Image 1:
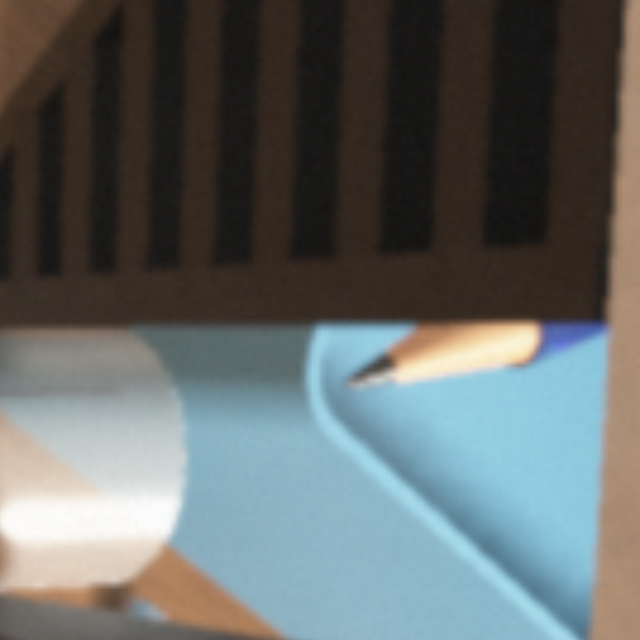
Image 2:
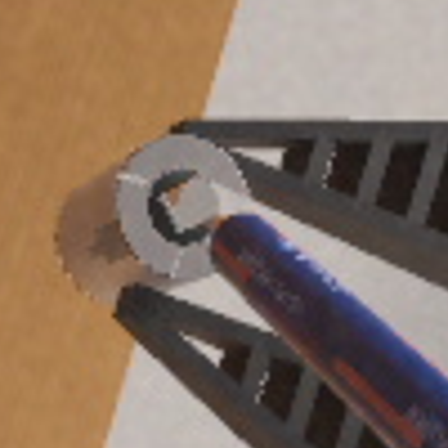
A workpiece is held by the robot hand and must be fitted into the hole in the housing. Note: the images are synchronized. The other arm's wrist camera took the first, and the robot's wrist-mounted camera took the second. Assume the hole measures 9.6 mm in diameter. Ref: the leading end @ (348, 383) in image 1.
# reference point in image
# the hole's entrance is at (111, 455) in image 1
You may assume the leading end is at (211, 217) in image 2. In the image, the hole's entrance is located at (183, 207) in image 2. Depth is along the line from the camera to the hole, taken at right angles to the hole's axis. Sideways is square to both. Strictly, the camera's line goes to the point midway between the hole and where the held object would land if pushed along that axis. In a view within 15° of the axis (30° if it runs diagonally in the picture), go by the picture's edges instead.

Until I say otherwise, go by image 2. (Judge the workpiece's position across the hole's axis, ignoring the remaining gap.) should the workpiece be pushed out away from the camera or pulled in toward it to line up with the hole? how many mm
pushed out away from the camera, 4.3 mm

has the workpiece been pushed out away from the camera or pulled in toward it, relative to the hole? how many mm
pulled in toward the camera, 4.3 mm

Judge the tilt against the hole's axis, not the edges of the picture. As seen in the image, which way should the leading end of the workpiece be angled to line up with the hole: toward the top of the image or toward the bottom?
bottom

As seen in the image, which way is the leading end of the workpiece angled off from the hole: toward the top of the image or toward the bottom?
top
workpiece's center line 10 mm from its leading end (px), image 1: (456, 339)
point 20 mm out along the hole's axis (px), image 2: (227, 185)
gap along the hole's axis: 0.0222 m
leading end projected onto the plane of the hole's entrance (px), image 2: (163, 239)
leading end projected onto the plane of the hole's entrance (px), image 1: (102, 388)
